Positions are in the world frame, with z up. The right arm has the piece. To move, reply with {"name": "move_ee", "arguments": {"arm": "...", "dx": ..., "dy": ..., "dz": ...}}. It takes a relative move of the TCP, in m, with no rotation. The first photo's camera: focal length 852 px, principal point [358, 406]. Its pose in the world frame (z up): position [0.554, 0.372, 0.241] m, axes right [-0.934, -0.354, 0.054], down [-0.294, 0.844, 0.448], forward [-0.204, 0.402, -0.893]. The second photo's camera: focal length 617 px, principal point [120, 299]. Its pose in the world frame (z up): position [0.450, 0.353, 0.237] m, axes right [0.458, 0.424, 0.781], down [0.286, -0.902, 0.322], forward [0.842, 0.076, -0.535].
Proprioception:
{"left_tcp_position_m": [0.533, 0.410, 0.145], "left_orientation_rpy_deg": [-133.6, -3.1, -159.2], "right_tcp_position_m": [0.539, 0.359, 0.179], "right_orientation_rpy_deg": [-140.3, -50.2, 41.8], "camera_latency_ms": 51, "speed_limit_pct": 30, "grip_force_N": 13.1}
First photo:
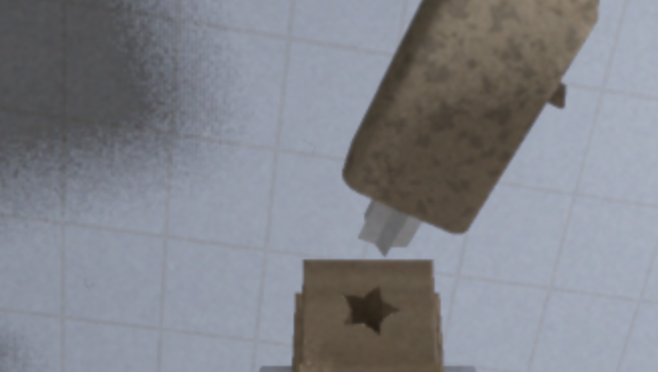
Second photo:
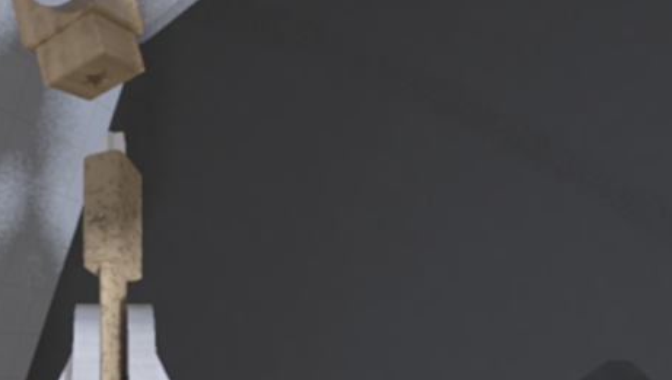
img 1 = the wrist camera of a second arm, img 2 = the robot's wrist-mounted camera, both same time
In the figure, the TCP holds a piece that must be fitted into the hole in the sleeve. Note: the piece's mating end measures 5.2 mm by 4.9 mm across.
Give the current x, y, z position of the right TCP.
[0.539, 0.359, 0.179]
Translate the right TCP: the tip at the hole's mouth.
{"name": "move_ee", "arguments": {"arm": "right", "dx": -0.003, "dy": 0.010, "dz": -0.008}}
